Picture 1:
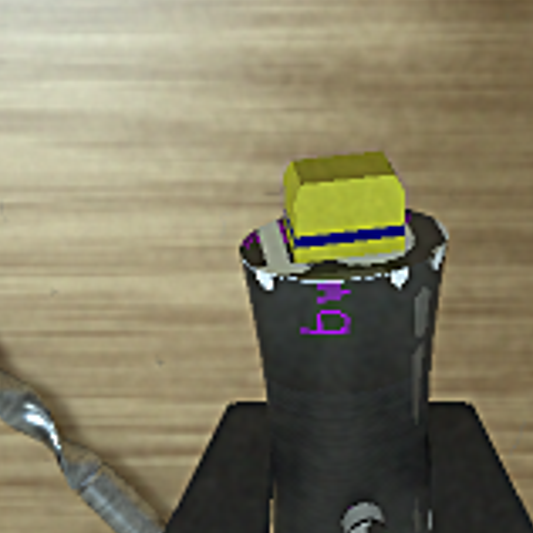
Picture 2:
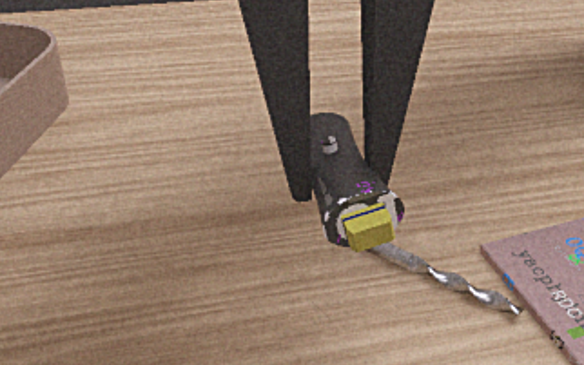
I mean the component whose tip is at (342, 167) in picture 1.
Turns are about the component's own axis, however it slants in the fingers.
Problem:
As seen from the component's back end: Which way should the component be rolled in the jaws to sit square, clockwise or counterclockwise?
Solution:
Counterclockwise
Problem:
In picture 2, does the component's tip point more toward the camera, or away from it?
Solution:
Toward
